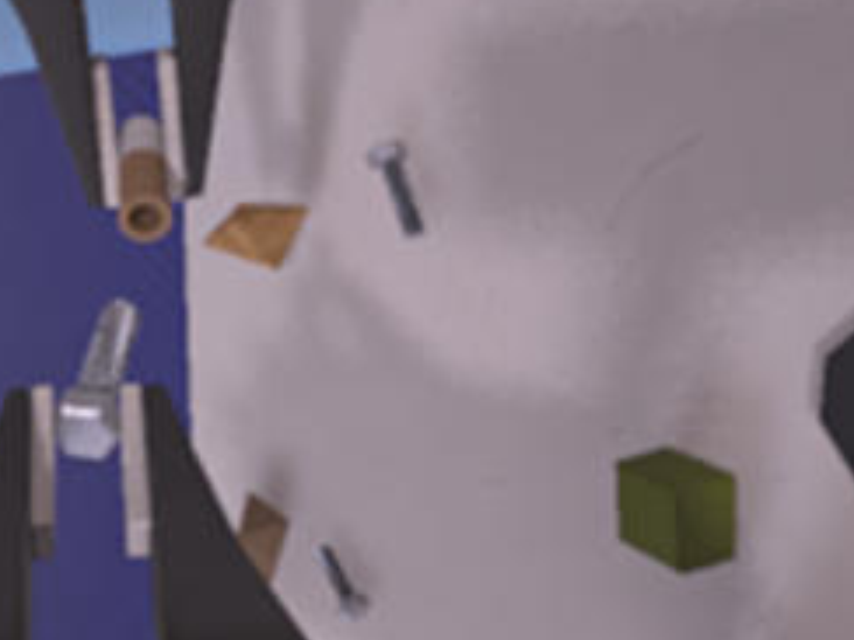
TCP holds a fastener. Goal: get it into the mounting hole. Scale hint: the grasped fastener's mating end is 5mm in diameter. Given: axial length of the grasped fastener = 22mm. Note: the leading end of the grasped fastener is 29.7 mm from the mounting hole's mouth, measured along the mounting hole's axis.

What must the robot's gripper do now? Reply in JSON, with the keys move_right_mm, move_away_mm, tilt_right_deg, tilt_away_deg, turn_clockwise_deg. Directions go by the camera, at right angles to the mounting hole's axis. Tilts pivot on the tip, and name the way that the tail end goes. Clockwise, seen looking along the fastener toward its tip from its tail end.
{"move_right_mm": 3.8, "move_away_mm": 4.5, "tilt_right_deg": 13, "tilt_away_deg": -3, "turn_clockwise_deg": 0}
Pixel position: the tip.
(121, 315)
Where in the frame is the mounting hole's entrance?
(145, 218)
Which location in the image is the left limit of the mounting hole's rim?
(127, 219)
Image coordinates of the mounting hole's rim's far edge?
(145, 233)
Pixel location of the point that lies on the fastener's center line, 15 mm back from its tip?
(96, 394)
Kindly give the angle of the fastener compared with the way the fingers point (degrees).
15
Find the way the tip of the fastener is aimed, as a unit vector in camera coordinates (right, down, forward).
[0.21, -0.65, 0.73]
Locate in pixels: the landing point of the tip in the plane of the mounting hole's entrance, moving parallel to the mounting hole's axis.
(118, 194)
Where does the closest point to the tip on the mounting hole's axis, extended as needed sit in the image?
(151, 342)
